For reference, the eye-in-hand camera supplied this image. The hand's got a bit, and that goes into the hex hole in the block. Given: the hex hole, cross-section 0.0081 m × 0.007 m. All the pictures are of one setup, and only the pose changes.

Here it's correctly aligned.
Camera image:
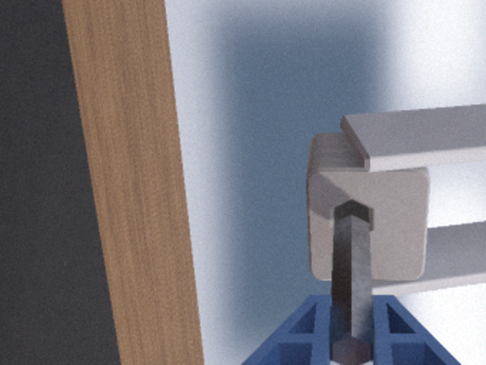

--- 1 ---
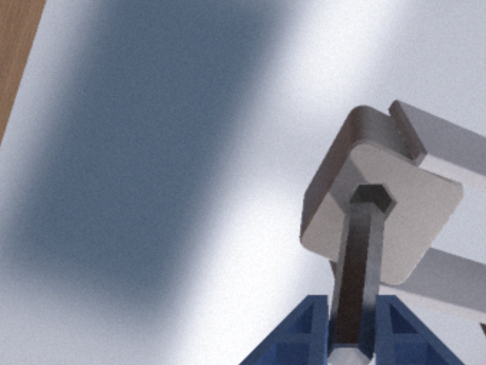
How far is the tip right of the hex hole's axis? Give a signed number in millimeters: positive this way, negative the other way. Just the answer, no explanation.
-1.2
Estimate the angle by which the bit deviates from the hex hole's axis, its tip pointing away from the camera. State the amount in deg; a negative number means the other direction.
-9.1
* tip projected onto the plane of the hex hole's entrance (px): [364, 212]
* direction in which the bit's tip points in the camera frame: [0.09, -0.68, 0.73]

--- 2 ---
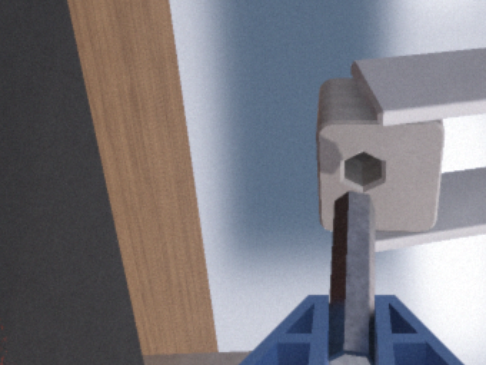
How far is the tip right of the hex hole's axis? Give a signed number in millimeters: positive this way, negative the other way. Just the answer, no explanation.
-1.6
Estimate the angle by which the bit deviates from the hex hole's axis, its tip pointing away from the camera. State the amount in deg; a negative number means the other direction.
-8.8
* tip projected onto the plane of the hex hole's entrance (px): [354, 178]
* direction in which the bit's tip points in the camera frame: [0.02, -0.77, 0.64]

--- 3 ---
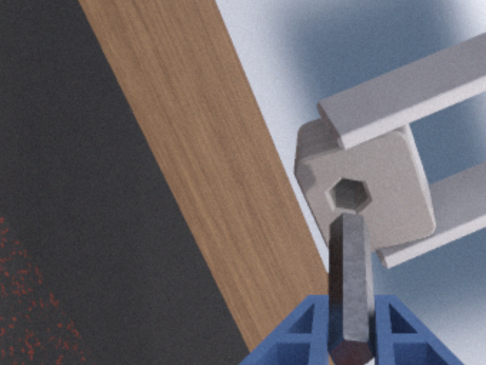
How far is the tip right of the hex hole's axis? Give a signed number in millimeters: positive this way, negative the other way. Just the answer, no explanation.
+0.1
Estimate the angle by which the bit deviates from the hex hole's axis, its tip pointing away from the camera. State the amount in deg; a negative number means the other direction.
0.0
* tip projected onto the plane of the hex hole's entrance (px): [348, 196]
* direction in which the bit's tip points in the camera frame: [-0.01, -0.58, 0.81]

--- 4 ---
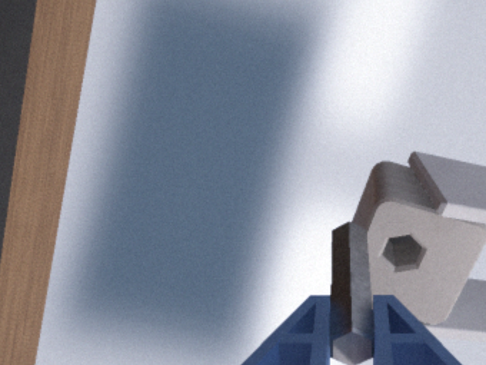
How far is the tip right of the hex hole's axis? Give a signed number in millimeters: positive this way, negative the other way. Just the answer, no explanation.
-10.1
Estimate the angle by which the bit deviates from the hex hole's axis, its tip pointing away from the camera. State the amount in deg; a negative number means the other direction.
+2.7
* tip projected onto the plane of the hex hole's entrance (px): [349, 232]
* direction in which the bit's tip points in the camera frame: [-0.02, -0.50, 0.87]

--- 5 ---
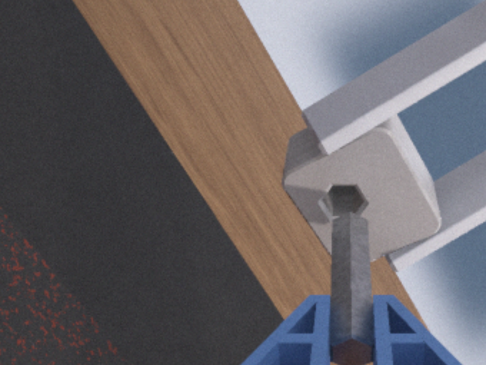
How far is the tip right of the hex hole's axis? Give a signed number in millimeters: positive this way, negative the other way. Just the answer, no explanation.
+1.3
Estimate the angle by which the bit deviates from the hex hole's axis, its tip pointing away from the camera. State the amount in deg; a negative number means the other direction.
-1.3
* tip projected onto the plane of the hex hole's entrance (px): [350, 212]
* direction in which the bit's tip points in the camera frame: [-0.01, -0.58, 0.81]
